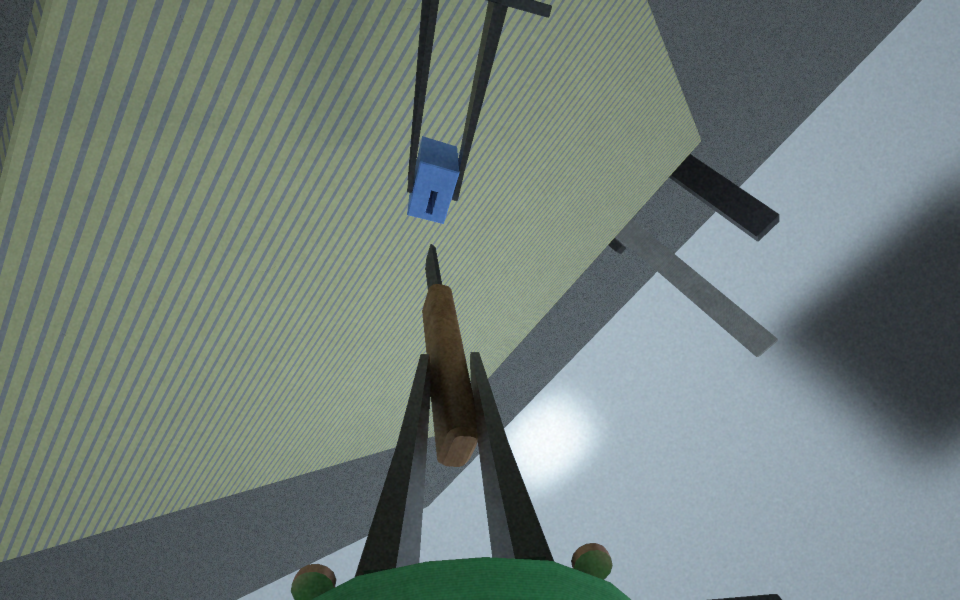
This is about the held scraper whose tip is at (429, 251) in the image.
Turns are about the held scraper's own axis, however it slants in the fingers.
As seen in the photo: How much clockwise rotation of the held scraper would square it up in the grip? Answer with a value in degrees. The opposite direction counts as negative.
-17
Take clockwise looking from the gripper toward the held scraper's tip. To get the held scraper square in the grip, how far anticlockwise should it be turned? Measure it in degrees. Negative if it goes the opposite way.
17
